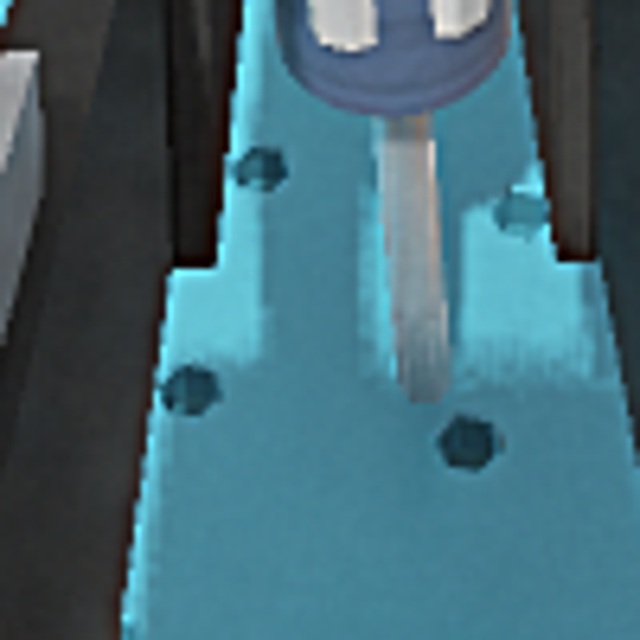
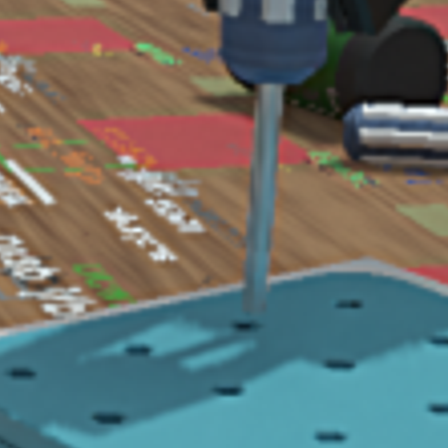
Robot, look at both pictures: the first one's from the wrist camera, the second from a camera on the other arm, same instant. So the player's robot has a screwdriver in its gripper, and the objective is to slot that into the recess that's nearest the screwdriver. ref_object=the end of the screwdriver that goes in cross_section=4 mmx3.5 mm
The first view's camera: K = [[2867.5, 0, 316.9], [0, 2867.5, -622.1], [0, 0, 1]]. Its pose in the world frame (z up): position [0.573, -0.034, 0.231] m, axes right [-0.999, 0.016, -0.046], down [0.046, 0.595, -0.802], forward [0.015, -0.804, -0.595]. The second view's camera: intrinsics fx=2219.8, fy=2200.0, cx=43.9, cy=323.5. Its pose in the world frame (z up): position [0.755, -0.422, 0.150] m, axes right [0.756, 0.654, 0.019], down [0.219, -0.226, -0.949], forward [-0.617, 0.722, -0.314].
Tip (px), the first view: (425, 384)
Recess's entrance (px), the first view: (469, 441)
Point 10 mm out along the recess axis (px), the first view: (467, 359)
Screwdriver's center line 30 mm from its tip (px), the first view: (401, 116)
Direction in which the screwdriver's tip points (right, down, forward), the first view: [0.07, 0.81, 0.59]
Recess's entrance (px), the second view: (245, 325)
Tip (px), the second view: (253, 311)
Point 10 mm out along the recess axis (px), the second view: (248, 263)
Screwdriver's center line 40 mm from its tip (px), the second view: (272, 53)
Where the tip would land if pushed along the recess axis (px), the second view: (252, 333)
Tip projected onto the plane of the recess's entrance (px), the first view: (426, 413)
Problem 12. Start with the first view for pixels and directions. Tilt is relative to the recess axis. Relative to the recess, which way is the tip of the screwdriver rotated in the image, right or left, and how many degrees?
Right, 2 degrees
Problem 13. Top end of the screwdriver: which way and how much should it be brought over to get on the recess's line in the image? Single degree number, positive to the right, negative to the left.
2°
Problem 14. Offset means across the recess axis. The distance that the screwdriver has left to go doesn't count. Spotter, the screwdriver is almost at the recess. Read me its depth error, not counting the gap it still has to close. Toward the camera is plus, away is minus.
-2.4 mm
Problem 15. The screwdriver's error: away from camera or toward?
Away from the camera.
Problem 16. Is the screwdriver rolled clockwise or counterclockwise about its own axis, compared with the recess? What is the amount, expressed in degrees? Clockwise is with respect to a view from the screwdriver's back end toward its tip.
Can't tell exactly from this view: somewhere between 4° counterclockwise and 35° counterclockwise. A closer look or another angle would help.
